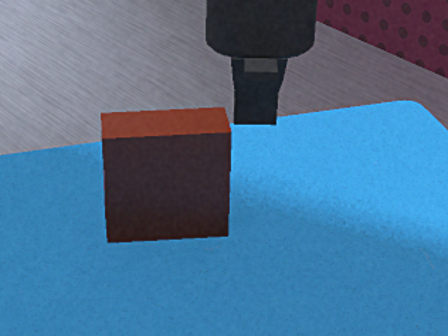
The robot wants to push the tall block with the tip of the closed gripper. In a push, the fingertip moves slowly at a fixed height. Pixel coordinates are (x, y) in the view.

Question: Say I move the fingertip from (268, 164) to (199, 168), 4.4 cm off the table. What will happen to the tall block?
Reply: It slides, and turns clockwise by about 10° (seen from above).
